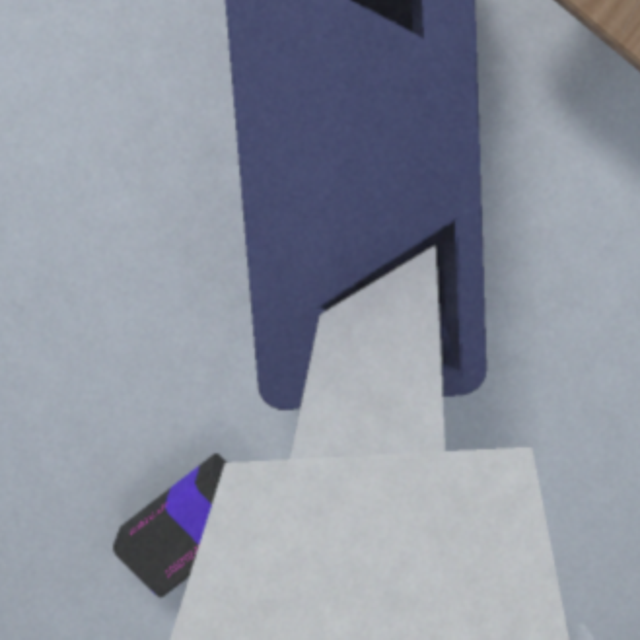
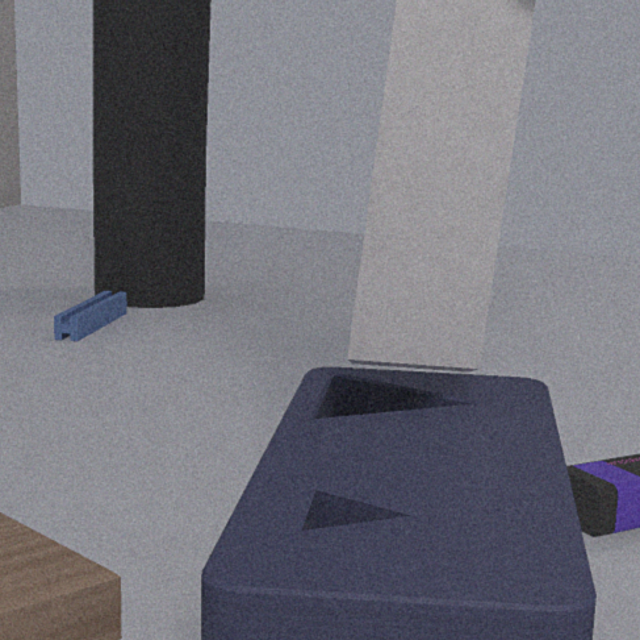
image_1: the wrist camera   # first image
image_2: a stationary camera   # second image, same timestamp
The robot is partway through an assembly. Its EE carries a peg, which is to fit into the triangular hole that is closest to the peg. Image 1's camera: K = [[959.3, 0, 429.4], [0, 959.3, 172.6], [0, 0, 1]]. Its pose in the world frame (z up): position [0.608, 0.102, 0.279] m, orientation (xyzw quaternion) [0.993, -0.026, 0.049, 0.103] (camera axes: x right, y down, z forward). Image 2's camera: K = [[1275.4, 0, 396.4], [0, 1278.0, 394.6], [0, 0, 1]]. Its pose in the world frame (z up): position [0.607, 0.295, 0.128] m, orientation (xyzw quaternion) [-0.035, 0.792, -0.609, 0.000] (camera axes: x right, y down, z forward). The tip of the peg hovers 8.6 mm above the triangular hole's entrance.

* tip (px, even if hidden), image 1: (399, 308)
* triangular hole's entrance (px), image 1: (412, 301)
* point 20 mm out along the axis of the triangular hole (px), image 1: (419, 331)
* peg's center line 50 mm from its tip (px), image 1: (394, 429)
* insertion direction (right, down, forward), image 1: [-0.10, -0.20, 0.97]
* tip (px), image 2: (393, 361)
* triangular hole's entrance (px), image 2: (375, 396)
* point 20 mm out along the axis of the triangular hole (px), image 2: (379, 307)
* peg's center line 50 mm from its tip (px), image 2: (427, 129)
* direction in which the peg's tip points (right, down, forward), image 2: [-0.14, 0.98, 0.15]
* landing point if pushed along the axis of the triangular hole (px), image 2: (392, 399)
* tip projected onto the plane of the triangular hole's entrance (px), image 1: (396, 297)
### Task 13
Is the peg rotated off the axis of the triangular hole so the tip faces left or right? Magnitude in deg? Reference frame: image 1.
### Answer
right, 6°
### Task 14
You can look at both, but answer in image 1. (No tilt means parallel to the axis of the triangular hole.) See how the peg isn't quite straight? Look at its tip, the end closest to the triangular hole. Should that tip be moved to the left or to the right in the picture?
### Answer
Left
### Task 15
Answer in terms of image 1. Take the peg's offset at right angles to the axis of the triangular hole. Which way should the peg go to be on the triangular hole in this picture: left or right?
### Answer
right
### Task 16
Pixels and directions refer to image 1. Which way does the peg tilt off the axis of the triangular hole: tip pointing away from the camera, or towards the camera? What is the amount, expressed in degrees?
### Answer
towards, 6°
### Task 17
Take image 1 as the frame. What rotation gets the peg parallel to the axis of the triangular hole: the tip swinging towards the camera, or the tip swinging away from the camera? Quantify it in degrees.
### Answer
away, 6°
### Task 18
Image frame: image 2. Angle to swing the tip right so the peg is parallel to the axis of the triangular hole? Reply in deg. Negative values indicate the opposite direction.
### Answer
6
